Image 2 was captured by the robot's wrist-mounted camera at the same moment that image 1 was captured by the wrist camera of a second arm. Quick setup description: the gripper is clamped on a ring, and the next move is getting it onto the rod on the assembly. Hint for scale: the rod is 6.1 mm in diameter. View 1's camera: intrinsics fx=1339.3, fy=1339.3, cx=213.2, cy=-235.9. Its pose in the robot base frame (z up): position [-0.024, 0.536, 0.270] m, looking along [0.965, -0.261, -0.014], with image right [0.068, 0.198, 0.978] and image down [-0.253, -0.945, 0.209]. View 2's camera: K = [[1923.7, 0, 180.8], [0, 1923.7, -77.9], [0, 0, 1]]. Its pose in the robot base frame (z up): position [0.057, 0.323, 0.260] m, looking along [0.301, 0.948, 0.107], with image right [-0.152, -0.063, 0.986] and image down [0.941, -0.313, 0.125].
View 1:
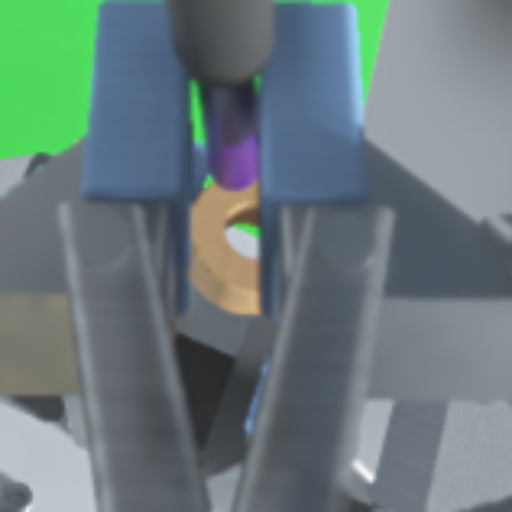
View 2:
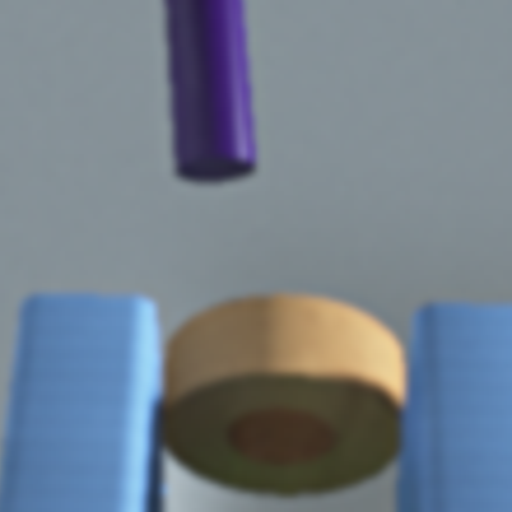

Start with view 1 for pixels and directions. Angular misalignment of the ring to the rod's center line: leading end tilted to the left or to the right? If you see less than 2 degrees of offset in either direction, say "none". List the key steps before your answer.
Leading end at (253, 229)
10 mm back along its center line: (238, 266)
If it were straight, that would be at (254, 245)
The difference has a component of 15.9 px to the left
At about 7.62 px/mm, that's 15.9 / 7.62 = 2.1 mm
Its back end leans asin(2.1 / 10) = 12° that way, so its leading end points to the right
=> right
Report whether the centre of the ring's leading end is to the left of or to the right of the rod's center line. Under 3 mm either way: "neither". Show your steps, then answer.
Leading end at (253, 229), rod at (233, 165)
Gap along the axis ≈ 14.9 mm
Pushed straight on, it lands at (252, 203)
Its miss has a component of 18.6 px to the right
Scale that way ≈ 8.57 px/mm
Offset = 18.6 / 8.57 = 2.2 mm
=> neither
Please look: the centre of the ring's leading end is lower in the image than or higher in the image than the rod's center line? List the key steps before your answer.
Leading end at (253, 229), rod at (233, 165)
Gap along the axis ≈ 14.9 mm
Pushed straight on, it lands at (252, 203)
Its miss has a component of 38.9 px toward the bottom of the picture
Scale that way ≈ 8.76 px/mm
Offset = 38.9 / 8.76 = 4.4 mm
=> lower
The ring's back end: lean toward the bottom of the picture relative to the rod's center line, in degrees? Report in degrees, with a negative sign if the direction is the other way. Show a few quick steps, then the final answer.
Leading end at (253, 229)
10 mm back along its center line: (238, 266)
If it were straight, that would be at (254, 245)
The difference has a component of 21.7 px toward the bottom of the picture
At about 7.99 px/mm, that's 21.7 / 7.99 = 2.7 mm
Its back end leans asin(2.7 / 10) = 16° that way, so its leading end points toward the top of the picture
=> 16
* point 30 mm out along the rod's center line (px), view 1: (238, 218)
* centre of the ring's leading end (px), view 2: (282, 358)
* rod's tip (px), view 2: (215, 170)
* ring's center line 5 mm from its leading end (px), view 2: (281, 423)
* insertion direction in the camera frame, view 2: [-0.06, -0.90, 0.43]
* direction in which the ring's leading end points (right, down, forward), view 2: [0.05, -0.71, 0.70]
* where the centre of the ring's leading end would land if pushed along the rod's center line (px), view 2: (265, 152)
